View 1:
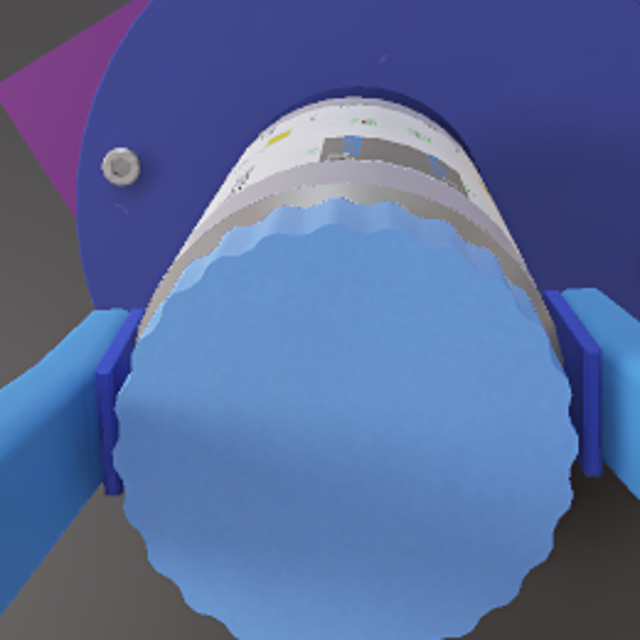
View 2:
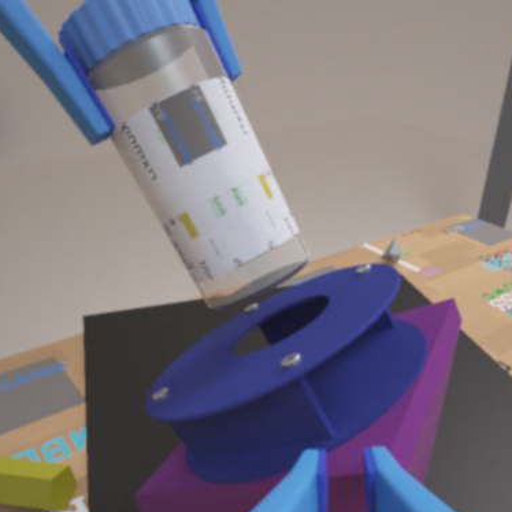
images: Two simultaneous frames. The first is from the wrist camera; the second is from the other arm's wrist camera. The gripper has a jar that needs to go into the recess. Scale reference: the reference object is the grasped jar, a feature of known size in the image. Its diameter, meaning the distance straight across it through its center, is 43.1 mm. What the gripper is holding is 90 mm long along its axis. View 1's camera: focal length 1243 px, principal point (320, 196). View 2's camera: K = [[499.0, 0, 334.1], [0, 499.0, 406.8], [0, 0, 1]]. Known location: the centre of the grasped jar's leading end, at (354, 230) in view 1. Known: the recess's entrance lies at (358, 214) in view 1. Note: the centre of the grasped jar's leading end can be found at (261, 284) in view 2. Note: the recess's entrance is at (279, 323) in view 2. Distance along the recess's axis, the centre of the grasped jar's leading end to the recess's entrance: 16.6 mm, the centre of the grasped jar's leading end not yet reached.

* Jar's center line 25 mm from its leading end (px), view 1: (352, 269)
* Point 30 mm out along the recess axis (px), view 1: (363, 252)
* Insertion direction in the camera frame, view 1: [0.01, -0.17, 0.99]
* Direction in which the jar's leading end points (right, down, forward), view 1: [0.04, -0.19, 0.98]
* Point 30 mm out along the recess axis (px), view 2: (240, 253)
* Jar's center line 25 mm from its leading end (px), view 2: (228, 221)
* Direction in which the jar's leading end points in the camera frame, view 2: [0.41, 0.81, 0.42]
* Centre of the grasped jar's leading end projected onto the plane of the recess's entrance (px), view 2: (281, 322)
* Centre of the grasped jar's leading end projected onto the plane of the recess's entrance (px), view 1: (352, 211)
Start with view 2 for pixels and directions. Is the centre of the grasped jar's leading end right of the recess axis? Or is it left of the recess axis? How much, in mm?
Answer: 1.1 mm right
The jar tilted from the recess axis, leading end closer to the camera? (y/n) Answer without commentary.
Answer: Yes
